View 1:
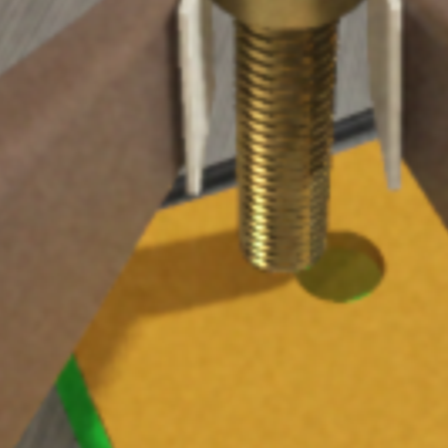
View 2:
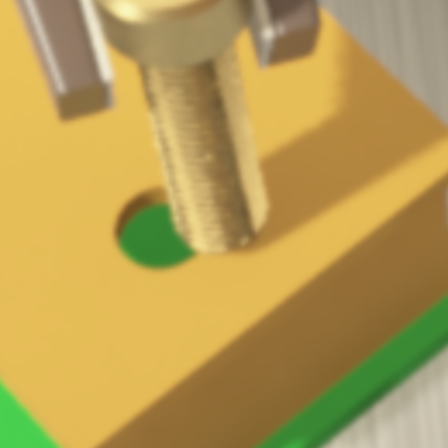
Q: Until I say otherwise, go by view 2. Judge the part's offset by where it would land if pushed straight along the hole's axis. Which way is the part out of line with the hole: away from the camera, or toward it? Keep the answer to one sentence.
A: It is out of line toward the camera.
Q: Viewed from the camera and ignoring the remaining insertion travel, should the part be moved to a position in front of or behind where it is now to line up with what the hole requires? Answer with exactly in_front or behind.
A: behind
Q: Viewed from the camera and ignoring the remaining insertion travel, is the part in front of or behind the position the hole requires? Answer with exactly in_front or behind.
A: in_front
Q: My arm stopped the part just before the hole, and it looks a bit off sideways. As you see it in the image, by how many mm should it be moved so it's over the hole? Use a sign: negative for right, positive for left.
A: +7.6 mm
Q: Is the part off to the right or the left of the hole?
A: It's off to the right.
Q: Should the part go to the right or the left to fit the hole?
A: It should go to the left.
